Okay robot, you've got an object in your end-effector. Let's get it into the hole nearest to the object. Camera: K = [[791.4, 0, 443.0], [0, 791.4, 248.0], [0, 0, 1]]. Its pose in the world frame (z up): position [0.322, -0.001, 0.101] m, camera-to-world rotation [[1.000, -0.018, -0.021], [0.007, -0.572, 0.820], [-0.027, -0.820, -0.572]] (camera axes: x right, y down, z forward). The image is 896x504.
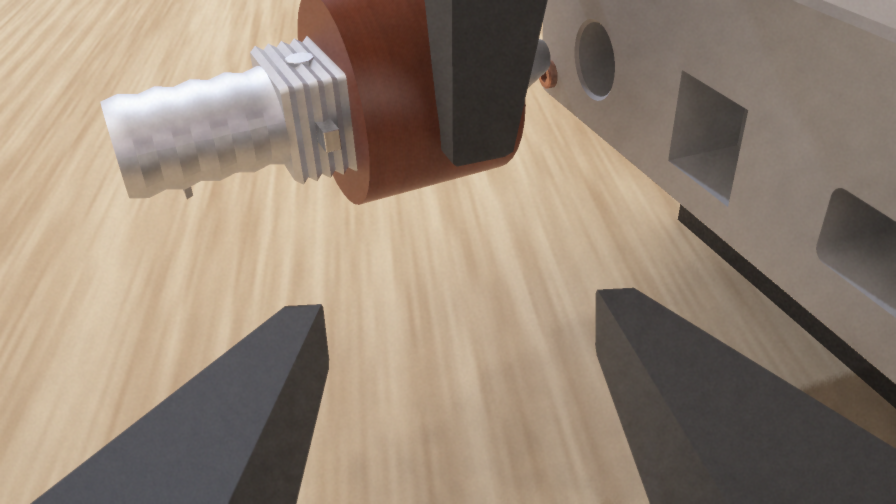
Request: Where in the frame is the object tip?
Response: (542, 55)
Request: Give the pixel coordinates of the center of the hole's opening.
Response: (593, 60)
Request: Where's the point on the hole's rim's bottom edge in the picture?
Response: (598, 97)
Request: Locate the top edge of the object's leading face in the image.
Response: (539, 39)
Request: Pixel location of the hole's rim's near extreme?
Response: (612, 57)
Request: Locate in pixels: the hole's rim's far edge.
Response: (576, 63)
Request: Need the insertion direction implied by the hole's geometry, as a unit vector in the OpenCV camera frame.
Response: [0.94, -0.22, 0.27]
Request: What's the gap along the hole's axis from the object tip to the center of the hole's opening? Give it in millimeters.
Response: 8.8 mm
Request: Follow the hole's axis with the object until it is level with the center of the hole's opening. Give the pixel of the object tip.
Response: (586, 48)
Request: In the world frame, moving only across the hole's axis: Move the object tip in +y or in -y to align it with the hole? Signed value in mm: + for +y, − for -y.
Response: -2.8
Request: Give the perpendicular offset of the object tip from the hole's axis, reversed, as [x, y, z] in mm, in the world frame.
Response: [1.1, -2.8, -1.3]
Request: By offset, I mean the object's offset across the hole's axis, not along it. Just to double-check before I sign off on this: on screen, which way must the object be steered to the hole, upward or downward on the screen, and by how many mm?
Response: Downward, 2.4 mm
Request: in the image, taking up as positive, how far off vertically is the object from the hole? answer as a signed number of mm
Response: +2.4 mm
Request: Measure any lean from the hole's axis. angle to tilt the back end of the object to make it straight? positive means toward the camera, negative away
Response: -4.0°
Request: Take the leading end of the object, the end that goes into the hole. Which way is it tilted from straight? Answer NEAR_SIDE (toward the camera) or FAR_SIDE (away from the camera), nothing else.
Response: FAR_SIDE
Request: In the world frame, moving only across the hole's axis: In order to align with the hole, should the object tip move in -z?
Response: Yes
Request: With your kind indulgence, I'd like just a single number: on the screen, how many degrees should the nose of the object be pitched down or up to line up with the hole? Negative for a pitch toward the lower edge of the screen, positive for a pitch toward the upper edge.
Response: -2.5°
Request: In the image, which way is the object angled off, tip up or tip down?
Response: Tip up
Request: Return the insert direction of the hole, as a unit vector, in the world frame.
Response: [0.93, 0.35, 0.00]
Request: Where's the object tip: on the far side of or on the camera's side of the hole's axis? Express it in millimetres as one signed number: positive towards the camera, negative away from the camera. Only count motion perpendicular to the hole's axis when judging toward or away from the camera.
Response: -2.2
